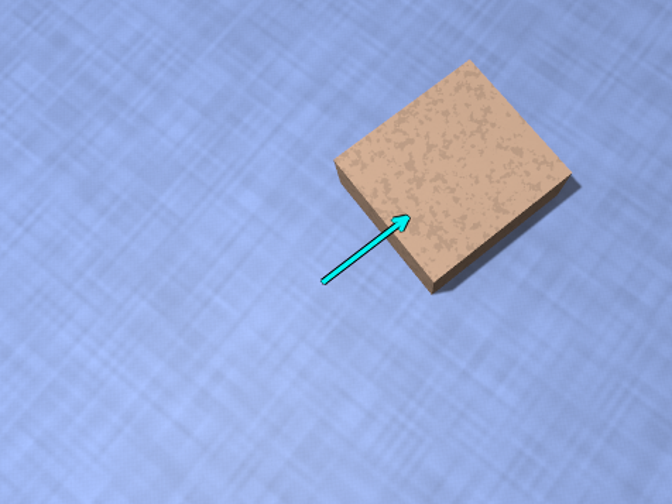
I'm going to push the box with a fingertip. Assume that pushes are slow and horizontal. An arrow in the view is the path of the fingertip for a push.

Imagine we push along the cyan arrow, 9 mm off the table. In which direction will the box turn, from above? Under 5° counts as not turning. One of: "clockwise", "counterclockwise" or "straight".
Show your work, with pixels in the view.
The push goes from (323, 281) to (406, 217).
In the view, it goes mostly right.
The center of mass is at (450, 178).
The push's line passes through the center of mass.
Pushing right, through the center of mass, slides it with almost no turn.
Answer: straight
